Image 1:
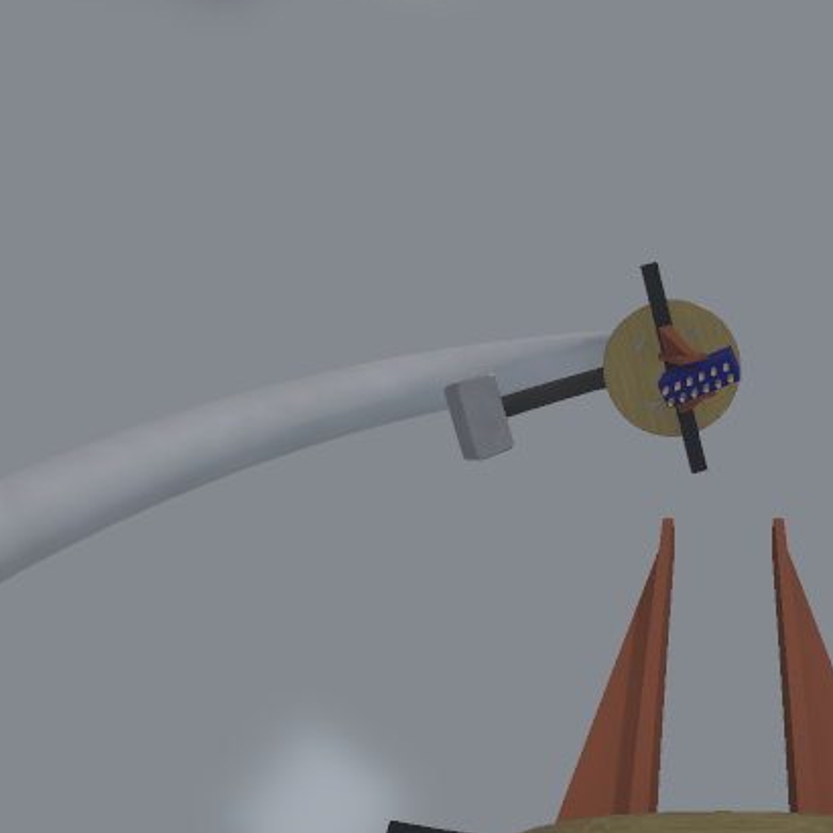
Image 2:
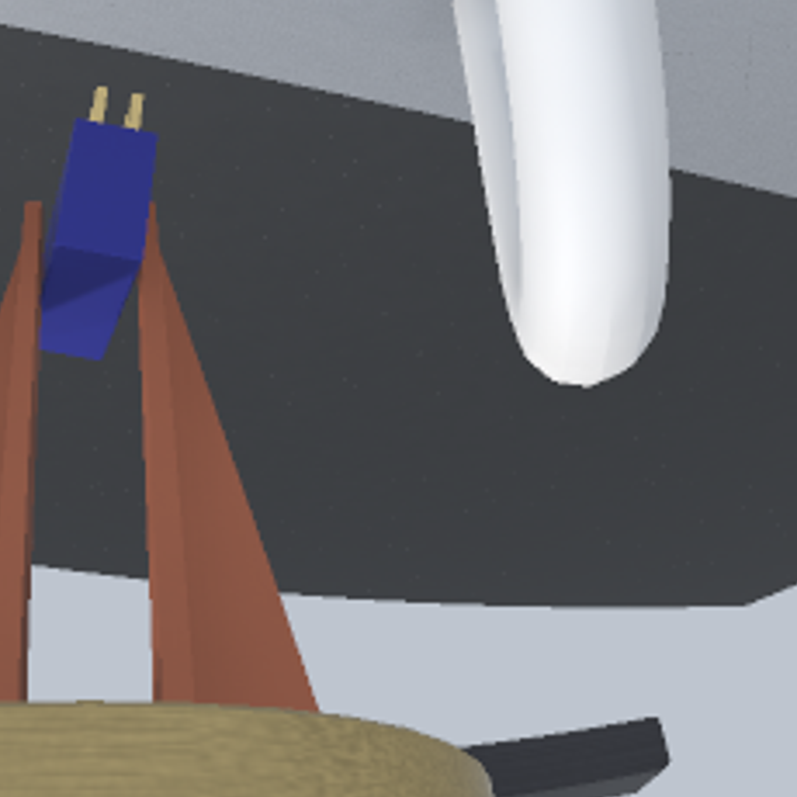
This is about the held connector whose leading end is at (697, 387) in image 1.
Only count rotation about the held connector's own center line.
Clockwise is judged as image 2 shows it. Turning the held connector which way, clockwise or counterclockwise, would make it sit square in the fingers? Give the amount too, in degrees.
Counterclockwise, 9°
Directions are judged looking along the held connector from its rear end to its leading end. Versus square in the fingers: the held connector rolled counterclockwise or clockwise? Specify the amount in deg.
Clockwise, 9°
